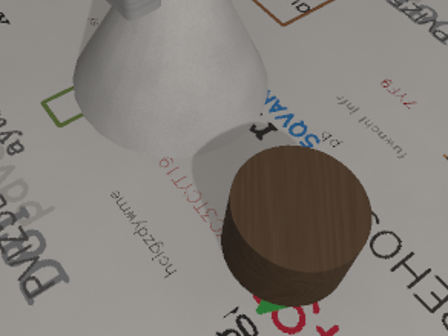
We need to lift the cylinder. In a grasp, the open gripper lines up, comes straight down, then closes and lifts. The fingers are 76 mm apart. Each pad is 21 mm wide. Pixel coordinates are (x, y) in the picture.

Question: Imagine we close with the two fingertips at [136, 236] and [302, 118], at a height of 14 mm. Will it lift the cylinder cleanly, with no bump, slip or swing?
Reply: No.
